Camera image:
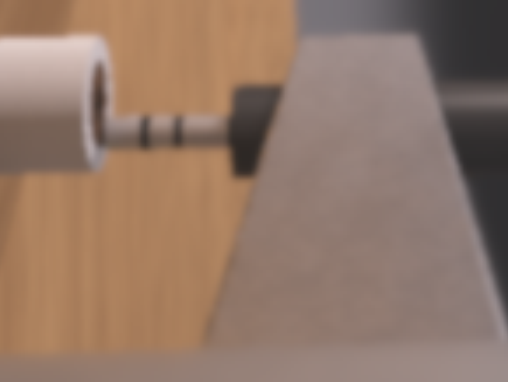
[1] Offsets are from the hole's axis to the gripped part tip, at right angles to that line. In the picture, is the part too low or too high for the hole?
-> It's too low in the picture.
